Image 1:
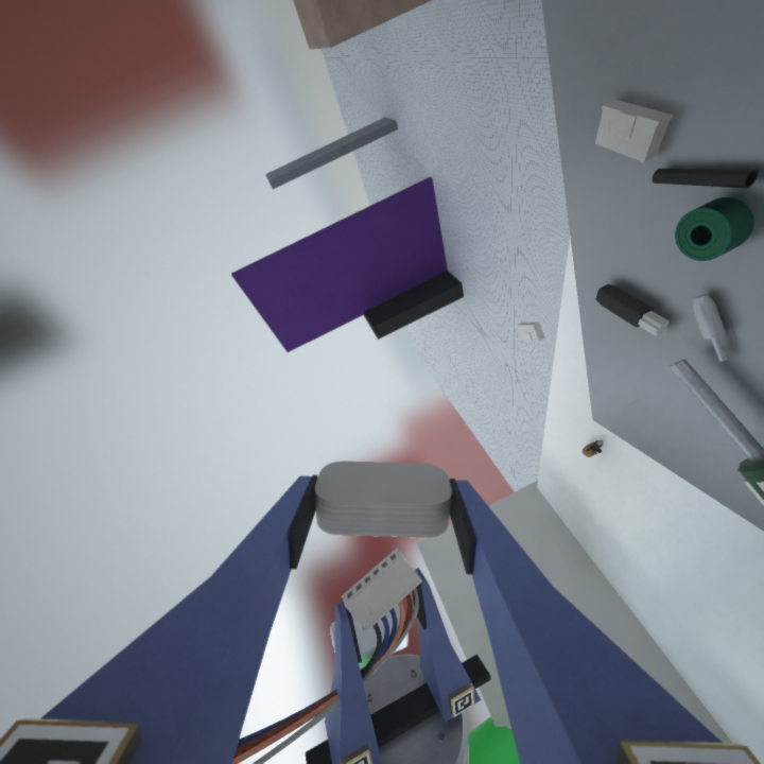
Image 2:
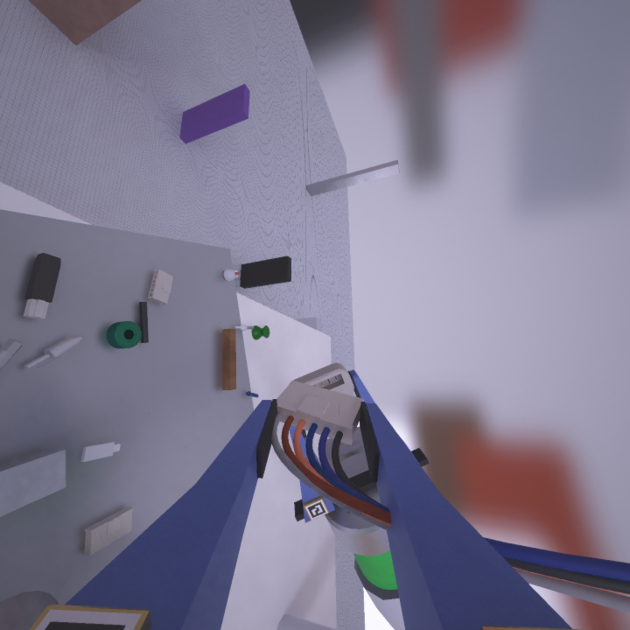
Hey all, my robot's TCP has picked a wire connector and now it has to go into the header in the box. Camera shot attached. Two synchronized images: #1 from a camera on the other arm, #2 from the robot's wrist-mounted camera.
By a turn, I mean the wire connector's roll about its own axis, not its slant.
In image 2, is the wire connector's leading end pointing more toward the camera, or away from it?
away
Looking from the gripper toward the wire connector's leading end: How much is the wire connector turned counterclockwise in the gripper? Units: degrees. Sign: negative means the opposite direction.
2
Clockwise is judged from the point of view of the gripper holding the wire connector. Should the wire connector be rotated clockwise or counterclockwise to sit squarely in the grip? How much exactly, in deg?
2° clockwise
